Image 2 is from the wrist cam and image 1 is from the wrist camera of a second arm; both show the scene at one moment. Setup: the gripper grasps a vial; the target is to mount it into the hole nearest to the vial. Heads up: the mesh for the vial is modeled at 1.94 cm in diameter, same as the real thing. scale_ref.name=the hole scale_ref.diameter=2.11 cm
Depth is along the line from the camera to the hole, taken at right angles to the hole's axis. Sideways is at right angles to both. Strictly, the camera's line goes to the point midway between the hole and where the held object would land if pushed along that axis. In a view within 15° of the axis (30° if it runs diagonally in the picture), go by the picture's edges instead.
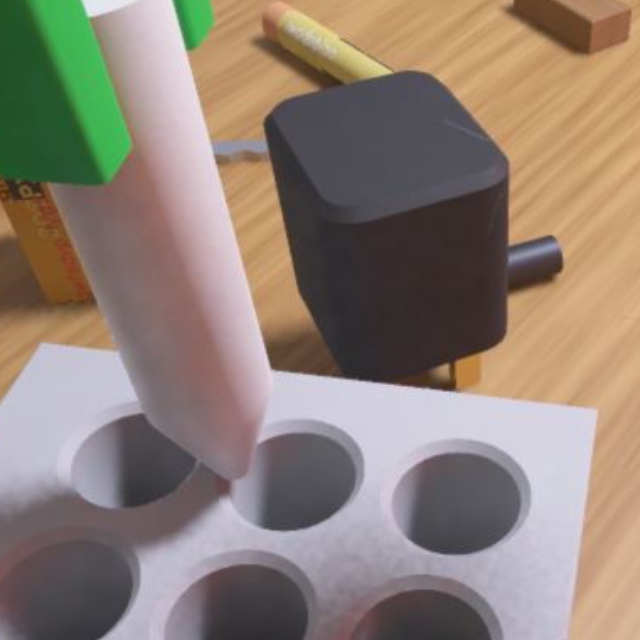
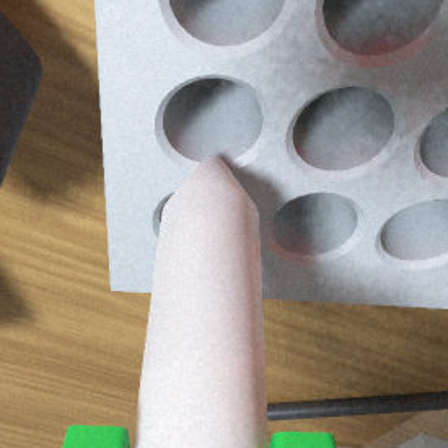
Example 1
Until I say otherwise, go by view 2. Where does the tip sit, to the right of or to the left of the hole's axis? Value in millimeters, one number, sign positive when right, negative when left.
-0.2
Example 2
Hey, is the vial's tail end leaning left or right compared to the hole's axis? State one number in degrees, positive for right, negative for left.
-2.4
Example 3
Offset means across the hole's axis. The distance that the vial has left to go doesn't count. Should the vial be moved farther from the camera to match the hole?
No
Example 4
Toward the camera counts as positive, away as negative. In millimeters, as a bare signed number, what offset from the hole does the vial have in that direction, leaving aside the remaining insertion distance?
-9.3
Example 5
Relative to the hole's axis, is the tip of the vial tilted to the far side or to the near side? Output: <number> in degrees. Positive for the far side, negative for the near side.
-1.1
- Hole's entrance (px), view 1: (290, 473)
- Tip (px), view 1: (234, 469)
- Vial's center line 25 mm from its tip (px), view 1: (195, 354)
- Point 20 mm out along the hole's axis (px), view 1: (267, 388)
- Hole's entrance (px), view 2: (212, 128)
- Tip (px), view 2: (212, 164)
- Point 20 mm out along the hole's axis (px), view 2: (214, 190)
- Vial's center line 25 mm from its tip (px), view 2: (209, 248)
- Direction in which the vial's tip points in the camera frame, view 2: [0.06, -0.73, 0.68]
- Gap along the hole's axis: 0.3 mm
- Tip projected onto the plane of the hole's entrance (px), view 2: (212, 163)
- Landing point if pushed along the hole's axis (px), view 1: (235, 470)
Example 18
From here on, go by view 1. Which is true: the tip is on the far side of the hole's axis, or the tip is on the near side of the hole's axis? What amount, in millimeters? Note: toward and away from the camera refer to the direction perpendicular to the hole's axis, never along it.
Far side, 4.0 mm
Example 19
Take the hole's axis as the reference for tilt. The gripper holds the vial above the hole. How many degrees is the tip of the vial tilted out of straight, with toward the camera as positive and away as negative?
+2.7°
